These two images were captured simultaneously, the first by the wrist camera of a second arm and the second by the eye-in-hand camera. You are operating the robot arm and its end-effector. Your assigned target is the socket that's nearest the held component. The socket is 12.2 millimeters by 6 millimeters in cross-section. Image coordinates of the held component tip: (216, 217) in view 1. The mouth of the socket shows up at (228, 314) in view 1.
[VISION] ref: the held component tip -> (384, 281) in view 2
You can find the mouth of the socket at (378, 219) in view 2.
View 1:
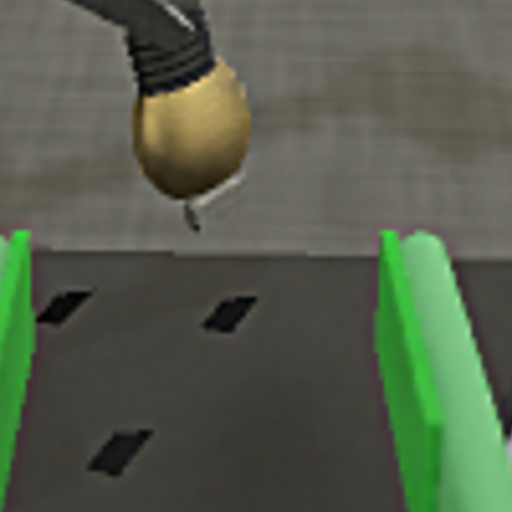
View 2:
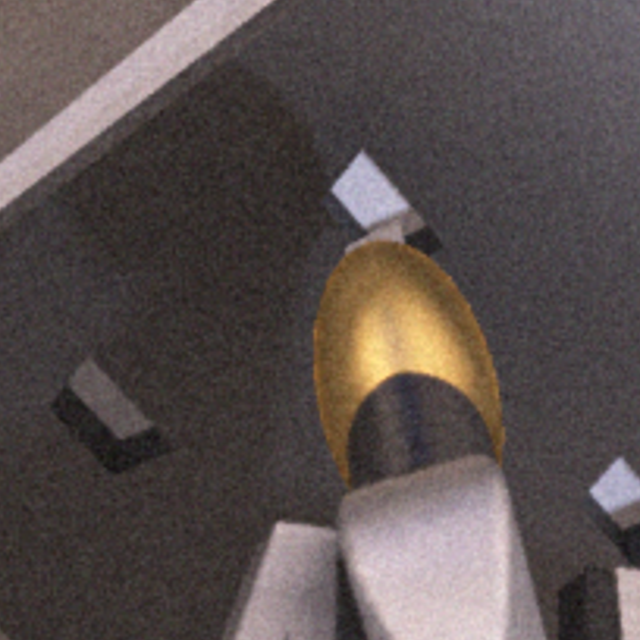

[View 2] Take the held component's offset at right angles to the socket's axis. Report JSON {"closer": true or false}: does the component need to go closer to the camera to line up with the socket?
{"closer": false}
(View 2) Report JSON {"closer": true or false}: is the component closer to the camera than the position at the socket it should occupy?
{"closer": true}
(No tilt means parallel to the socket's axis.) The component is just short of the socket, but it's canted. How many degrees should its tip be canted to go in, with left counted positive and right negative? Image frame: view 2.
-2.7°
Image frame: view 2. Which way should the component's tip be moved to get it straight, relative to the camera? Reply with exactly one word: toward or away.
away
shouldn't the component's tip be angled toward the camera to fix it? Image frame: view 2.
no
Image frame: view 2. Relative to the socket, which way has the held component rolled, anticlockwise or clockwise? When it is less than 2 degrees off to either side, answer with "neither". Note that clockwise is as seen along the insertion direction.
Clockwise
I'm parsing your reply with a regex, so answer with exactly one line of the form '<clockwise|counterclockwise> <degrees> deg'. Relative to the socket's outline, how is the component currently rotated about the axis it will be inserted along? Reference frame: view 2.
clockwise 24.0 deg
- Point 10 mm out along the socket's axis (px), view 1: (216, 258)
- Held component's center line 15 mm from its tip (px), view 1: (193, 133)
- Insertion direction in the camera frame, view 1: [0.20, 0.89, 0.41]
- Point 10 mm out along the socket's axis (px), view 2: (383, 266)
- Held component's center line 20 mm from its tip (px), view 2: (413, 419)
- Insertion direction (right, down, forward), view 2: [-0.09, -0.24, 0.97]
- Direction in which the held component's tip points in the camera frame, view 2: [-0.14, -0.29, 0.95]
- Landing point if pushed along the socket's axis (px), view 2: (376, 202)
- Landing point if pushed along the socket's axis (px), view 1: (237, 309)
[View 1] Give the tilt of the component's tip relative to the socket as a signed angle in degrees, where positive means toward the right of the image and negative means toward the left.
+2.0°
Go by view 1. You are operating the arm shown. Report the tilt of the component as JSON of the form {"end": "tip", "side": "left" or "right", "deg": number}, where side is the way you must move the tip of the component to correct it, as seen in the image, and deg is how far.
{"end": "tip", "side": "left", "deg": 2.0}
